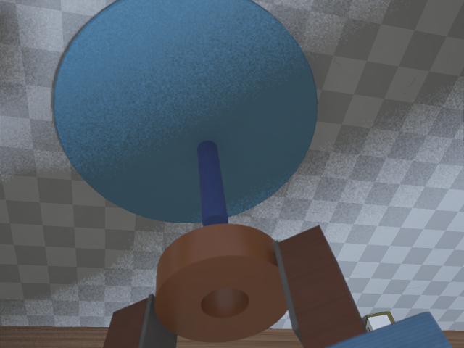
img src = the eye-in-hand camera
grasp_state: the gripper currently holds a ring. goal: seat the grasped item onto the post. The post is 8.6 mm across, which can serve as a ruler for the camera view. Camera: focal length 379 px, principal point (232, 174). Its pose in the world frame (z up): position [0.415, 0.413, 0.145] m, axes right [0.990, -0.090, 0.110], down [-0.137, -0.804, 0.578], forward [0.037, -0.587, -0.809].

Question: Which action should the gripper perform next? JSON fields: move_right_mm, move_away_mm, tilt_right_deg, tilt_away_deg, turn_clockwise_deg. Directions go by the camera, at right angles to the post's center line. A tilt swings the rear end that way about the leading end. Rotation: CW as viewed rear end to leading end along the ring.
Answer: {"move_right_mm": -0.2, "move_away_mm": 0.2, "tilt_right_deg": 0, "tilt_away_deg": 0, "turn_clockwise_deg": 0}
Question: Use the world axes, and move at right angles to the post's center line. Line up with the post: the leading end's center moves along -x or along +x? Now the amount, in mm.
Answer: 0 mm
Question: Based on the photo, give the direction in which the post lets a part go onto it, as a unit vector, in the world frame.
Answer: [0.00, 0.00, -1.00]
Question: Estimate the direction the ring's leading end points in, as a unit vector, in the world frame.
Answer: [0.00, 0.00, -1.00]
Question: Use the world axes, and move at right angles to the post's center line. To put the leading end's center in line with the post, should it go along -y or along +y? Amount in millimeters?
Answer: 0 mm
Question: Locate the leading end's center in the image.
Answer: (221, 269)
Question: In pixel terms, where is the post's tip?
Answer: (215, 223)
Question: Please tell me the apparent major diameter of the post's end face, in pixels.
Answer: 22 px
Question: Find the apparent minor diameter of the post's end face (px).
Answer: 16 px
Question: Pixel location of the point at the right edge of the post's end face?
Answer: (226, 221)
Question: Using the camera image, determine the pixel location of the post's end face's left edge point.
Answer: (204, 224)
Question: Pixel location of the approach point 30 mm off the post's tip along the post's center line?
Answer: (224, 302)
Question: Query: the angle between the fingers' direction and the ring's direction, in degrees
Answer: 8.3°
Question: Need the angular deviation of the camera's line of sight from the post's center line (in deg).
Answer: 43.0°
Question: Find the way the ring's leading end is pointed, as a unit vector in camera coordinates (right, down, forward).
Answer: [-0.11, -0.58, 0.81]
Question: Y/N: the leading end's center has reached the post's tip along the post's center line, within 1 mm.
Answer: no
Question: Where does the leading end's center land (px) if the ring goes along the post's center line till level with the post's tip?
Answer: (216, 222)
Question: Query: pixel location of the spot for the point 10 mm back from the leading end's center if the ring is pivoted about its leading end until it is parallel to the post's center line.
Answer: (224, 299)
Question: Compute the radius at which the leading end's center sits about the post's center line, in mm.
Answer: 0 mm
